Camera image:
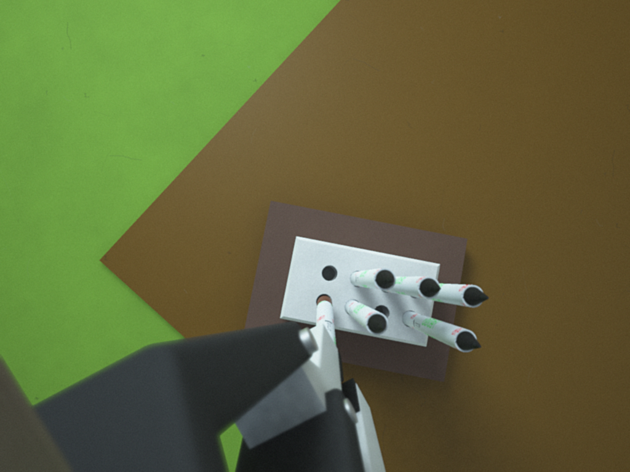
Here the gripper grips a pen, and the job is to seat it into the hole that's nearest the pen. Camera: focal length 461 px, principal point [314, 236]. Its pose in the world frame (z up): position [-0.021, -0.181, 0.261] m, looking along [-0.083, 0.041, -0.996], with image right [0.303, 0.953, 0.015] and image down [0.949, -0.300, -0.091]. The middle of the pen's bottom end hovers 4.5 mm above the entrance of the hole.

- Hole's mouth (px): [324, 302]
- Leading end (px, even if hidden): [324, 302]
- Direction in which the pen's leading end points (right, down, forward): [0.01, -0.10, 0.99]
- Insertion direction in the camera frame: [-0.01, 0.09, 1.00]
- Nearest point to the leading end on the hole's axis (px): [324, 302]
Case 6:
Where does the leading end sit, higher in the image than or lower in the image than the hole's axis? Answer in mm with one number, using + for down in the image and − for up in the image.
0.0
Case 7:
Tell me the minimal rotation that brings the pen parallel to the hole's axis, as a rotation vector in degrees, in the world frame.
[-5, -10, 0]
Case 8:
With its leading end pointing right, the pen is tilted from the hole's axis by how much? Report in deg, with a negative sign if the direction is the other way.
2
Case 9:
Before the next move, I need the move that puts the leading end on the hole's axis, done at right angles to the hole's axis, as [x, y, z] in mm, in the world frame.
[0.0, 0.0, 0.0]
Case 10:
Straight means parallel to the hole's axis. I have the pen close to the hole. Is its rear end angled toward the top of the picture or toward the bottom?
Bottom
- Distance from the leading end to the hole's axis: 0.1 mm
